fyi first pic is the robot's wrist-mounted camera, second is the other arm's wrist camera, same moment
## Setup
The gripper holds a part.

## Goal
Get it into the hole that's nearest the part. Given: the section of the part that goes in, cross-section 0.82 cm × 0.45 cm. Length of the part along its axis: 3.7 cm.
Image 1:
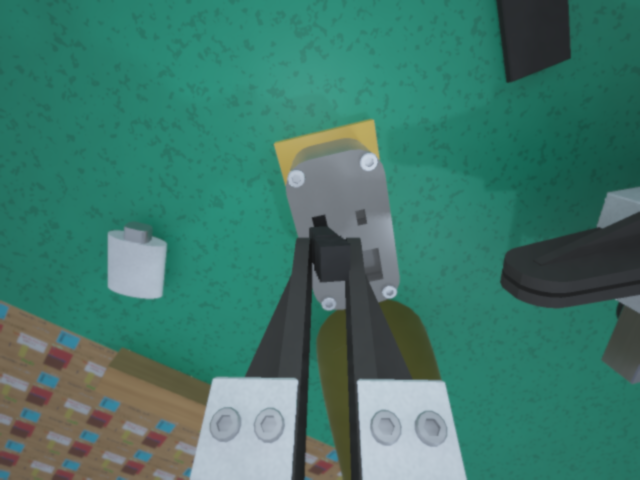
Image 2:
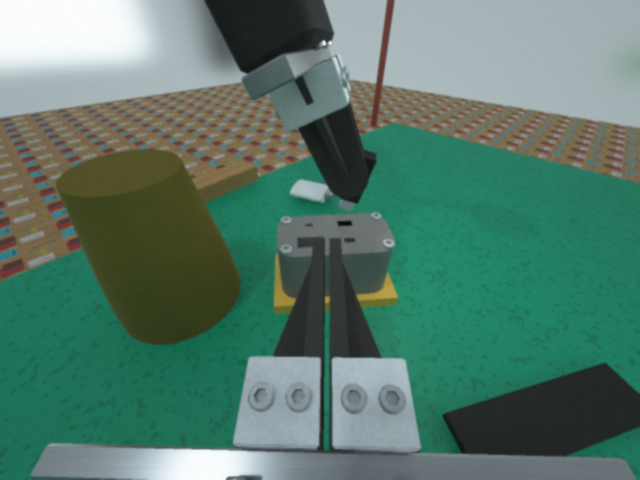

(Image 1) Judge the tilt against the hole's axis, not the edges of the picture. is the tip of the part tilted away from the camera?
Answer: yes

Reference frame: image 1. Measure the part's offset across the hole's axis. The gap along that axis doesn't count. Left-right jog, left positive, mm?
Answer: -2 mm

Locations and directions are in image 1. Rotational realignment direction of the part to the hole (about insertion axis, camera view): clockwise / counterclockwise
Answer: counterclockwise

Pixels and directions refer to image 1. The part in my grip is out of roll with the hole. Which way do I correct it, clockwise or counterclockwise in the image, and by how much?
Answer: Counterclockwise, by 13°.

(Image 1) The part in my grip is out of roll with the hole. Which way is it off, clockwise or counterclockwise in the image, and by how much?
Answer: Clockwise, by 13°.

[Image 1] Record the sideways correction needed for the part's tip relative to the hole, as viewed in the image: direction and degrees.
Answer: Right, 8°
